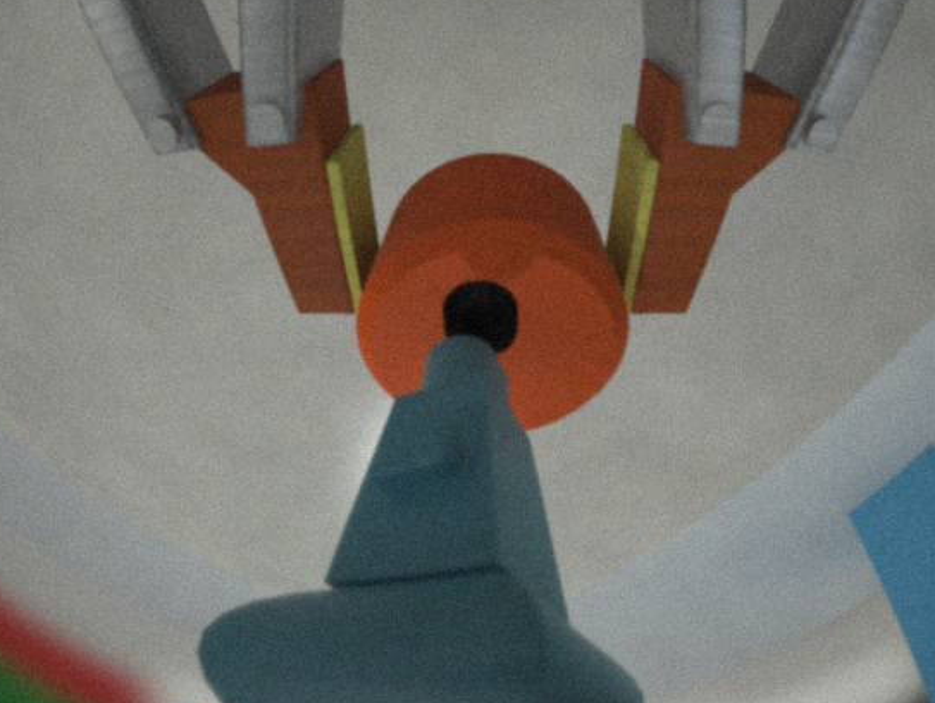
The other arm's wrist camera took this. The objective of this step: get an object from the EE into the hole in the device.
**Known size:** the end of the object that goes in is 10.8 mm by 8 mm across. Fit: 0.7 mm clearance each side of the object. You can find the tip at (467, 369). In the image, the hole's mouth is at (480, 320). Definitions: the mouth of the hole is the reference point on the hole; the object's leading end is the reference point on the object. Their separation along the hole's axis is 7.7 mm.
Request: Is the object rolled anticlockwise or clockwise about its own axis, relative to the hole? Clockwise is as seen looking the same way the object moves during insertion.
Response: anticlockwise
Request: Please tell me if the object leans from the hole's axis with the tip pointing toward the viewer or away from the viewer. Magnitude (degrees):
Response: 0.0°
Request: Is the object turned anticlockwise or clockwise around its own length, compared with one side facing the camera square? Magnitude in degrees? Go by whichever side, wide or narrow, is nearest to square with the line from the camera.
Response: 27.7° anticlockwise
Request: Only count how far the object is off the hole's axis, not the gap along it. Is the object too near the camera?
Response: No
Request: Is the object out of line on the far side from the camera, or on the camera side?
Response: On the far side from the camera, 1 mm.
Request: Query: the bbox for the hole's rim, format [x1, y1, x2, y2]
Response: [442, 280, 518, 356]
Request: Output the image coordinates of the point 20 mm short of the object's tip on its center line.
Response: (459, 528)
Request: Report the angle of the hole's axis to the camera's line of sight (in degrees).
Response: 37.7
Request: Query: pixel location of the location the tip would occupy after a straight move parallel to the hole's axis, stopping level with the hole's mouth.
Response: (470, 327)
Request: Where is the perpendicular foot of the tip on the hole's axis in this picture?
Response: (479, 363)
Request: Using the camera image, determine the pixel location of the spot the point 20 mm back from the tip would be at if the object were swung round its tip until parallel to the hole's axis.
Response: (459, 528)
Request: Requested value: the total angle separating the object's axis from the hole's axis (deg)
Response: 0.0
